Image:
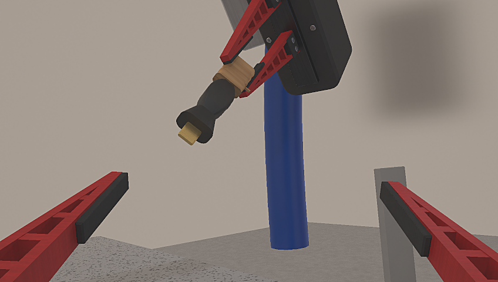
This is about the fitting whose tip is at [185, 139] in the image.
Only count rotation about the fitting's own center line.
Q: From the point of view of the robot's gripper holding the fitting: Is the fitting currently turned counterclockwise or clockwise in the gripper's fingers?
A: clockwise

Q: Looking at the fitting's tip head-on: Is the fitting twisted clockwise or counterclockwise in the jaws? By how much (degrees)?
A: counterclockwise, 30°

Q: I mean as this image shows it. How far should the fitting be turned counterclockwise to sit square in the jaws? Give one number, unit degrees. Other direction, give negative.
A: -30

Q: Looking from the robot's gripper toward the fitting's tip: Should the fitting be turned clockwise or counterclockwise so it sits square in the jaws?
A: counterclockwise
